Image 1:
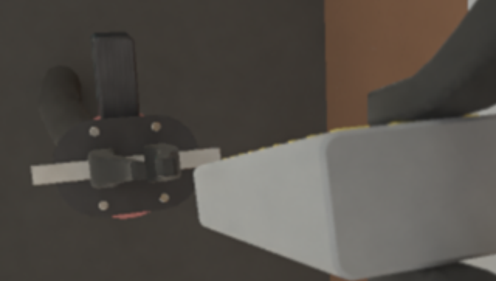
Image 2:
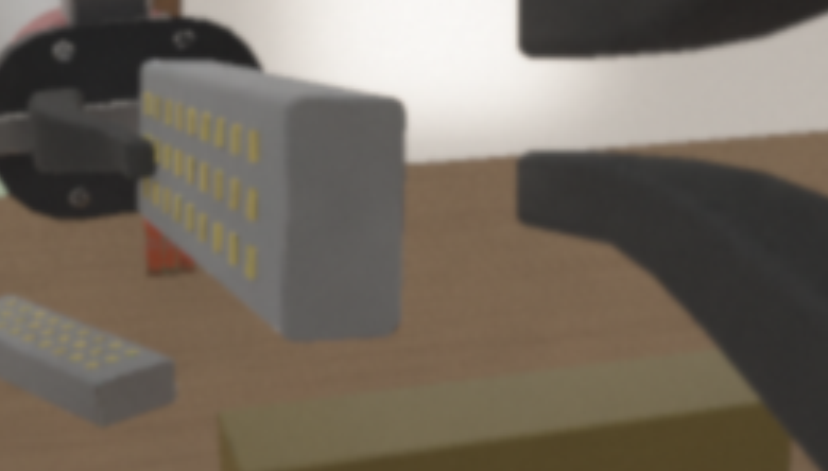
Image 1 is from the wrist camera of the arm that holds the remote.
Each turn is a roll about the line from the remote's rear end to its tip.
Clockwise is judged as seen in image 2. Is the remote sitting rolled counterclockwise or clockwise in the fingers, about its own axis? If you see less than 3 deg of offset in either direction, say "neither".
Clockwise
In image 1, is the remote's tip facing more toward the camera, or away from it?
Away
